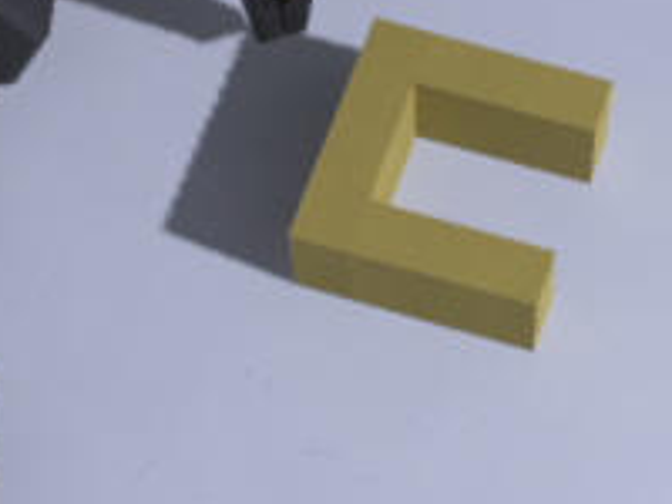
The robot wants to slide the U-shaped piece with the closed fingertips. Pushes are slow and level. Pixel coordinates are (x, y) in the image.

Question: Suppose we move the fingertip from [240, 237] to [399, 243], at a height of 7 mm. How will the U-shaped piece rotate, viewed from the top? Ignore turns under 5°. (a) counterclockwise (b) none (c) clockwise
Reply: a
